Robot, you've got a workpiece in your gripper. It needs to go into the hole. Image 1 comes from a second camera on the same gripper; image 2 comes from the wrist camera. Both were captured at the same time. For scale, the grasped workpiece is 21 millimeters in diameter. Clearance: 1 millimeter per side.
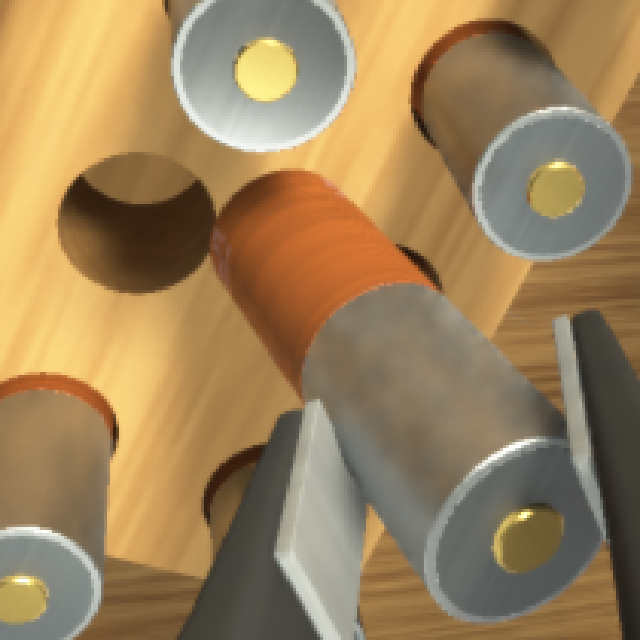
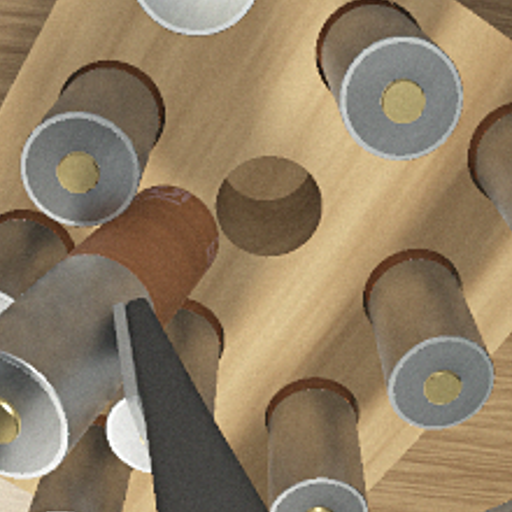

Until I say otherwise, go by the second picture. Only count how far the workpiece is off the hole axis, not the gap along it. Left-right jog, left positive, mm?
-20.2 mm
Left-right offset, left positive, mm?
20.2 mm
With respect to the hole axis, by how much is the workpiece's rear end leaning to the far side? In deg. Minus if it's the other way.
-1
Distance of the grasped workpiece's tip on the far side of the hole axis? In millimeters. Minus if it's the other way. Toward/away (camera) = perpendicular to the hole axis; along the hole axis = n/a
+2.2
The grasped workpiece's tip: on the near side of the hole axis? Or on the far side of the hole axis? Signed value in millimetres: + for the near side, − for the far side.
-2.2
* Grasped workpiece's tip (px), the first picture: (282, 237)
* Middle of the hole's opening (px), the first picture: (138, 224)
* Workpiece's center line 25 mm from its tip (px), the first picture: (348, 317)
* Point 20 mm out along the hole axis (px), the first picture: (135, 287)
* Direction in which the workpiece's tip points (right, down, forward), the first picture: [-0.45, -0.37, 0.82]
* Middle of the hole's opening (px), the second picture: (269, 207)
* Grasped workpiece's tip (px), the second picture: (169, 234)
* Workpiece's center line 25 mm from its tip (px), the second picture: (123, 284)
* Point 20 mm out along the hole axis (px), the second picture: (271, 245)
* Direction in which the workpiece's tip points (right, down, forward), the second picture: [0.45, -0.33, 0.83]
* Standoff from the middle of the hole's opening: 13.4 mm
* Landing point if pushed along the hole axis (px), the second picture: (174, 209)
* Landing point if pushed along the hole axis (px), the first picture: (274, 199)
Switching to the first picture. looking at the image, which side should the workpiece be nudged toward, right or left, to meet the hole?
left
